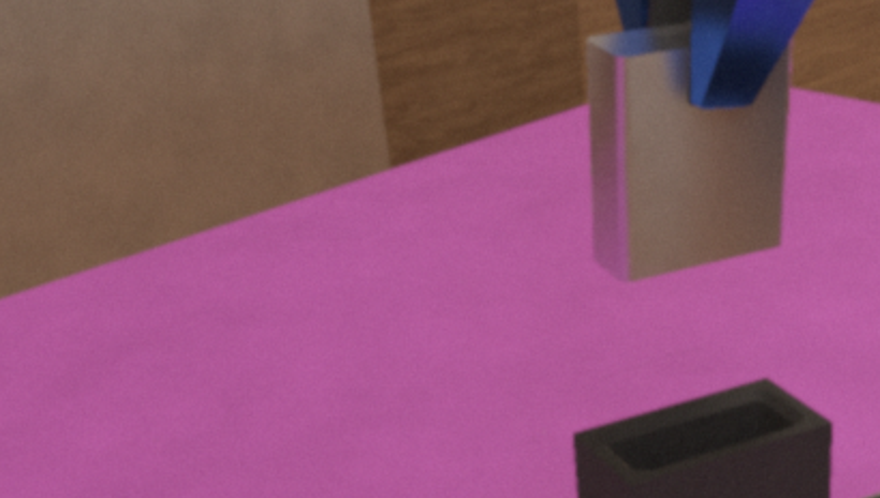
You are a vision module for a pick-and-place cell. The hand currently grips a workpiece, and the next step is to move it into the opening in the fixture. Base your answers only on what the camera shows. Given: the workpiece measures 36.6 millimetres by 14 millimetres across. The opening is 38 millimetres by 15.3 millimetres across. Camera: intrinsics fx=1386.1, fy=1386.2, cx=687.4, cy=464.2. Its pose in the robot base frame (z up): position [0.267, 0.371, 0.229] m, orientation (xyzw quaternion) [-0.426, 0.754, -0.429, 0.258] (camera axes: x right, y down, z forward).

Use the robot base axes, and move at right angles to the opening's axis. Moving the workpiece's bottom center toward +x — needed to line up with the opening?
No

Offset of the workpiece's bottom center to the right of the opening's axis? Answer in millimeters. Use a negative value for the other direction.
-2.1

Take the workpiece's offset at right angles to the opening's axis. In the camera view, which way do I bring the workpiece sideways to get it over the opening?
To the right

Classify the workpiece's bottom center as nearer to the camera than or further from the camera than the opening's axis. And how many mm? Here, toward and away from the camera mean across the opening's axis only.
Further, 3.3 mm

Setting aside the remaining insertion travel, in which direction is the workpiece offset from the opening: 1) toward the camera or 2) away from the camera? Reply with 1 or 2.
2

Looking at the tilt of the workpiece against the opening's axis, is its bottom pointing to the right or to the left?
Left

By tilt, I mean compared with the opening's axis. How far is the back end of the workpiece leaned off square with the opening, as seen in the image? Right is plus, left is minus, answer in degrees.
2°

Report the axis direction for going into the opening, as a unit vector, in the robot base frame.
[0.00, 0.00, -1.00]

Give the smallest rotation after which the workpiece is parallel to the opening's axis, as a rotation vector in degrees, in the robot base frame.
[0, 4, 0]

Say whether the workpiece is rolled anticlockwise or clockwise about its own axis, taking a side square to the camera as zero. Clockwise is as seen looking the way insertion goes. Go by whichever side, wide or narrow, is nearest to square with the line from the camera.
Anticlockwise

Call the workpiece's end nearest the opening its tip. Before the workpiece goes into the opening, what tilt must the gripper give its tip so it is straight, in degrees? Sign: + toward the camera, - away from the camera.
+3°

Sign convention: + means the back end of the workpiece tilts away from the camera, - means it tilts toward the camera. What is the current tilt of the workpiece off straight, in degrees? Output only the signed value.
-3

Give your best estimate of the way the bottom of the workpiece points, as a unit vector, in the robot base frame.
[0.06, 0.00, -1.00]
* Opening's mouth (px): (703, 427)
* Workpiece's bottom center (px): (689, 250)
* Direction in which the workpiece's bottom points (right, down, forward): [-0.01, 0.84, 0.54]
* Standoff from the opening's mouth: 37.6 mm
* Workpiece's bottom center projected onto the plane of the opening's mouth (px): (692, 420)
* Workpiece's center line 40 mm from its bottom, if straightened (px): (684, 42)
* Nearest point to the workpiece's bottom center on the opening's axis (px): (699, 256)
